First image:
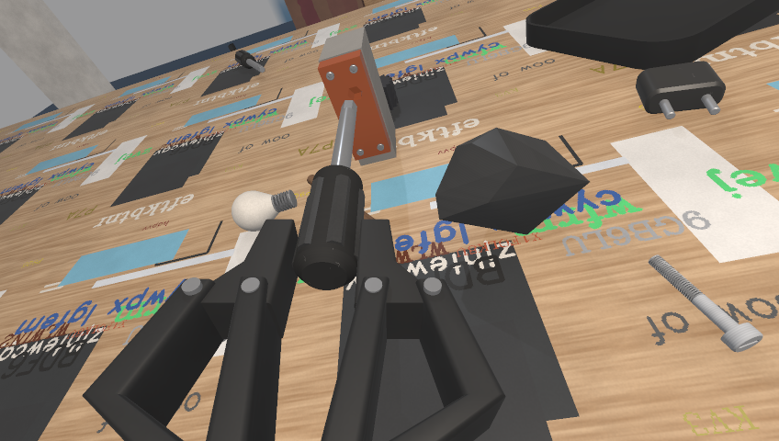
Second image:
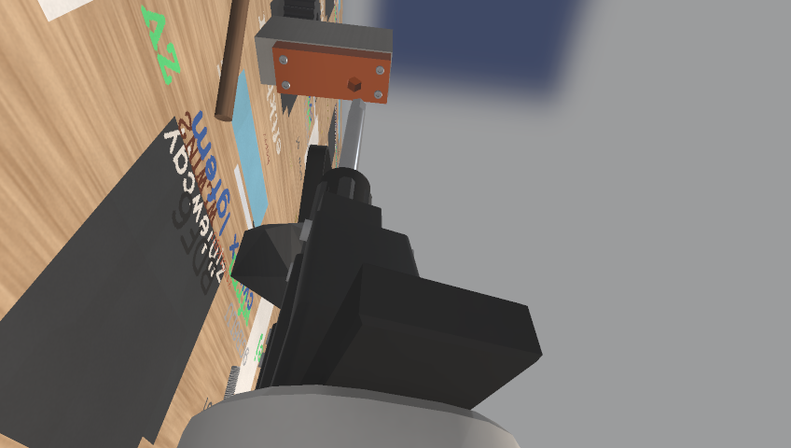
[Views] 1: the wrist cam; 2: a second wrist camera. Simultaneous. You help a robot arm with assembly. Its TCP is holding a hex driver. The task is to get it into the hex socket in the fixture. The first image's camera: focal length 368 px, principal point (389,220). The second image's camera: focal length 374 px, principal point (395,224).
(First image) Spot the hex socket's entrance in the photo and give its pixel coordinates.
(354,93)
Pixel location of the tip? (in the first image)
(349,106)
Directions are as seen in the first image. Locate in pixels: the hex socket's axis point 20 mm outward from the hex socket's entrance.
(352,109)
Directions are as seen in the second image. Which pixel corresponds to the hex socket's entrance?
(354,84)
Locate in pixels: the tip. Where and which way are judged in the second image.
(358,104)
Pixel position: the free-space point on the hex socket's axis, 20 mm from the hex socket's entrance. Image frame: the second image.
(351,100)
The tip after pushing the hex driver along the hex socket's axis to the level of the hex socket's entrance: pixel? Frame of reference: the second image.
(361,85)
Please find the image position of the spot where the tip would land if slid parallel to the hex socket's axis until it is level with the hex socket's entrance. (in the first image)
(352,87)
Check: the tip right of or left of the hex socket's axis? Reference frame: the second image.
right
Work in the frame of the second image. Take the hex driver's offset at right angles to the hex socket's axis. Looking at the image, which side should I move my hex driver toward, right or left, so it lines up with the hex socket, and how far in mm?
Left, 4.1 mm
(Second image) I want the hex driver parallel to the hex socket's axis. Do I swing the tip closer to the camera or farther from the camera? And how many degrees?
0 degrees
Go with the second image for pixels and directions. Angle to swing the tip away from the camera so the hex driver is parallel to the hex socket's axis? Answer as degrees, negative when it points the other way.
0
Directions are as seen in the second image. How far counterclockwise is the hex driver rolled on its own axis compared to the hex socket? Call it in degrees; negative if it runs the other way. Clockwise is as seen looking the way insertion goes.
-16
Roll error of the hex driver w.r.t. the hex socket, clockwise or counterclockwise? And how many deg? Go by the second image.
clockwise, 16 degrees
